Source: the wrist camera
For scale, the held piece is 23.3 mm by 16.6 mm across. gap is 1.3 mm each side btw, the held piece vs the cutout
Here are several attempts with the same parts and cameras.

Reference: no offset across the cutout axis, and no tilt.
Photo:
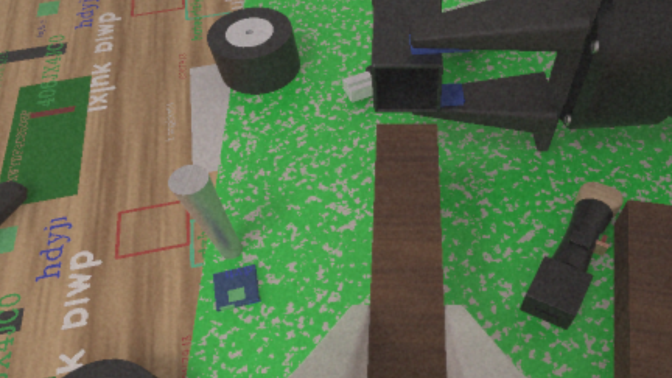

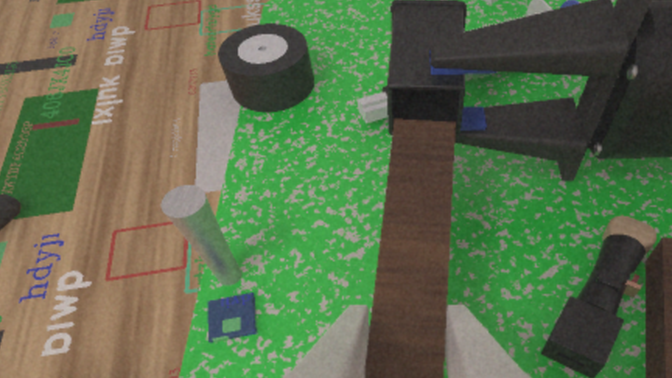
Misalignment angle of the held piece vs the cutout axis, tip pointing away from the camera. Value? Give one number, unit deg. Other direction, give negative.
-3

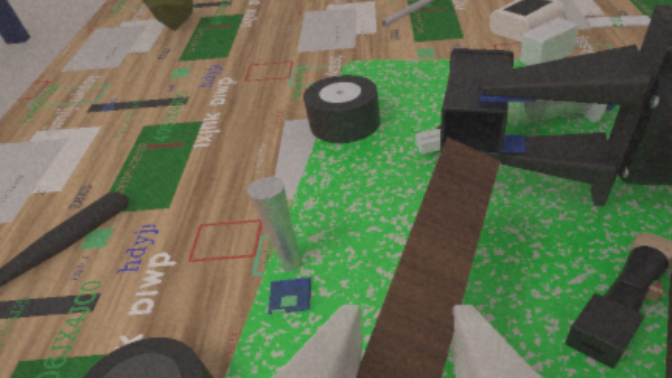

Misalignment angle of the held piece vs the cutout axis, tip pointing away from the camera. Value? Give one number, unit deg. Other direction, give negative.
-4
